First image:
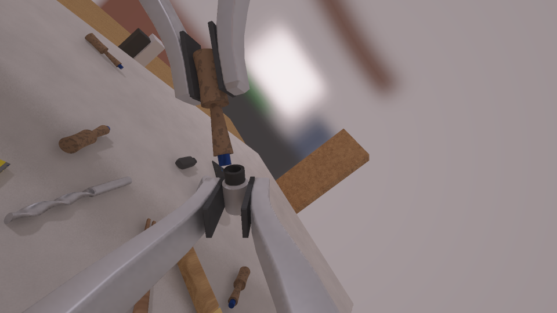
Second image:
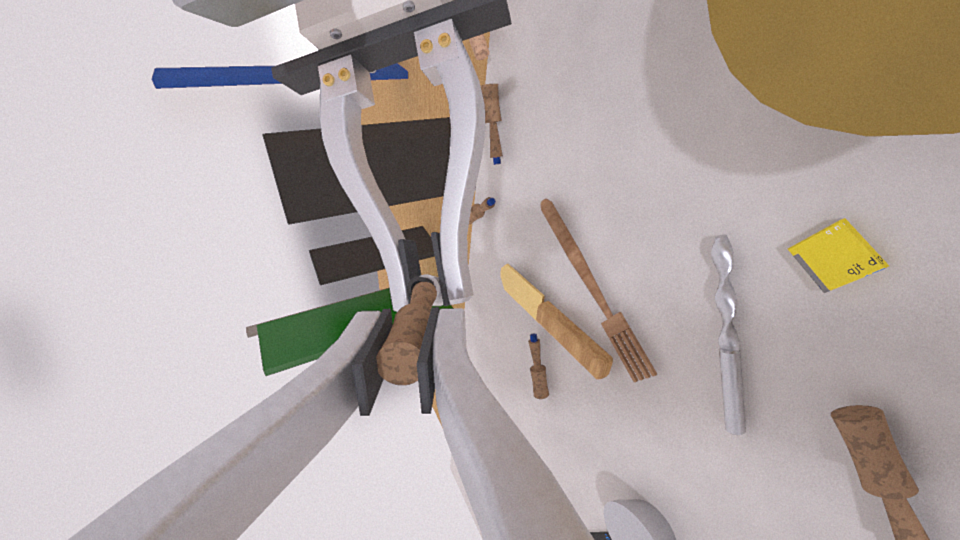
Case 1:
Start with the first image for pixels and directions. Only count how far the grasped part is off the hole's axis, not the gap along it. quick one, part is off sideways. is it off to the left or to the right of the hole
to the left
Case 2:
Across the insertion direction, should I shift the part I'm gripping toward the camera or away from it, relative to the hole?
I should shift it toward the camera.
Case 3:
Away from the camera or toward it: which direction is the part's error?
Away from the camera.
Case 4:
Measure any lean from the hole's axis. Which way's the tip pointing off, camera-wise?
Toward the camera.
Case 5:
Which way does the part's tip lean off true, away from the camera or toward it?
Toward
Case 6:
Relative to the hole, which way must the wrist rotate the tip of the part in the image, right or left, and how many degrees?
Left, 4 degrees
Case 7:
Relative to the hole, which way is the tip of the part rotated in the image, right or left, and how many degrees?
Right, 4 degrees
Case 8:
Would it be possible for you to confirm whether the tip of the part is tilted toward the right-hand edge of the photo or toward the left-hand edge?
It is tilted toward the right-hand edge.
